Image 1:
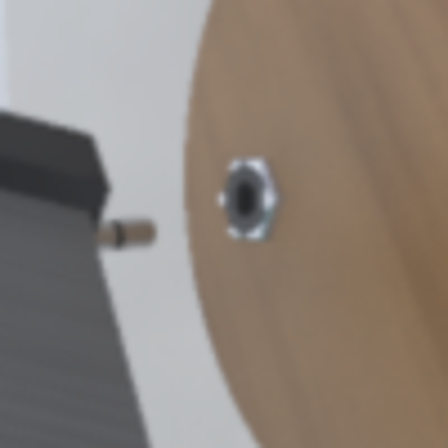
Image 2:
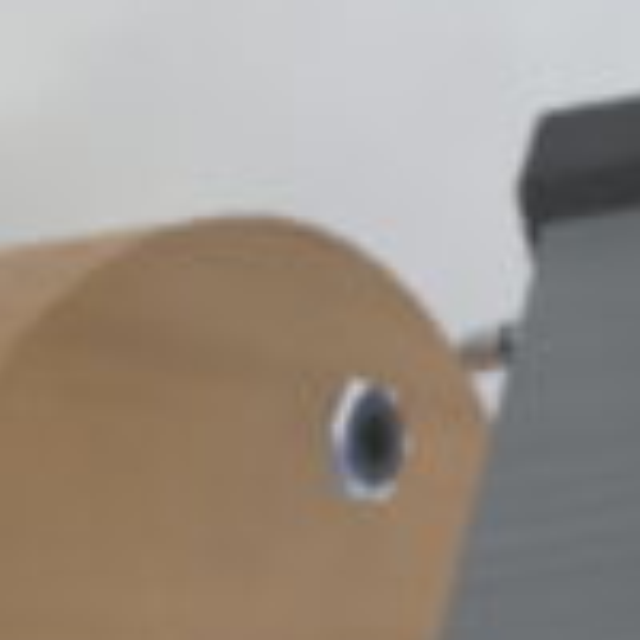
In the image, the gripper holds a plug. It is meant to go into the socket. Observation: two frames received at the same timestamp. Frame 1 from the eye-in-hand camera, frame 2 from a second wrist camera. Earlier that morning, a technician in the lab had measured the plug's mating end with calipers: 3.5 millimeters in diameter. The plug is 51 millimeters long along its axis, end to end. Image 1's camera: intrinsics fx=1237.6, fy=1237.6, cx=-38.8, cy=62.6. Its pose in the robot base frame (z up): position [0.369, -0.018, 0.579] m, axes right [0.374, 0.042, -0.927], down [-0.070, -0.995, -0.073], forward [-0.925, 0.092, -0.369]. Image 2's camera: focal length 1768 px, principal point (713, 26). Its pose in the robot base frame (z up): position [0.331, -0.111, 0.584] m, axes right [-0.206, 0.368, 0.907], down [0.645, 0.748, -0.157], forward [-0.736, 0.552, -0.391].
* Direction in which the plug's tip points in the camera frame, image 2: [-0.88, 0.26, 0.41]
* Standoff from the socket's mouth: 0.0092 m

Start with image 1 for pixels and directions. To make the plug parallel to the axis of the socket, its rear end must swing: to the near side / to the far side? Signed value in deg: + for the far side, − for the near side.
-3
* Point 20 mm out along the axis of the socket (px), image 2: (595, 421)
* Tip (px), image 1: (151, 231)
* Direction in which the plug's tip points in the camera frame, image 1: [0.94, -0.03, 0.33]
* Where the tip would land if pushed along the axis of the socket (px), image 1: (222, 233)
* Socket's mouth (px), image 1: (245, 199)
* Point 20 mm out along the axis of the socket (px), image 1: (83, 192)
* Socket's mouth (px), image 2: (374, 439)
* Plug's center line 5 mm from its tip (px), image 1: (110, 235)
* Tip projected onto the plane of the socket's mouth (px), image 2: (369, 363)

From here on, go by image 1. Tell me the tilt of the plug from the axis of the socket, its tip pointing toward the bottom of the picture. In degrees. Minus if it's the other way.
-5

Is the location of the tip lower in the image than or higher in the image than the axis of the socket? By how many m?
Lower, 0.0039 m

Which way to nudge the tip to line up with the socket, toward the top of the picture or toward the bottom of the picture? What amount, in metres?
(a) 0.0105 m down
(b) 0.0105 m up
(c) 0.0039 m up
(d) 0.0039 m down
c
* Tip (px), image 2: (466, 353)

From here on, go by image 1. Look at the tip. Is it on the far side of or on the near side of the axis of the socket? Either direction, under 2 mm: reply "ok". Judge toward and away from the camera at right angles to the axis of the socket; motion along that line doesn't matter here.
Far side

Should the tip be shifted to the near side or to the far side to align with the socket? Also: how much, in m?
Near side, 0.0045 m

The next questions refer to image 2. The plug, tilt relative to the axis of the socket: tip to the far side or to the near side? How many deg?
Can't tell exactly from this view: probably between 23 degrees to the near side and 9 degrees to the far side. I'd look again from closer, or from another side.
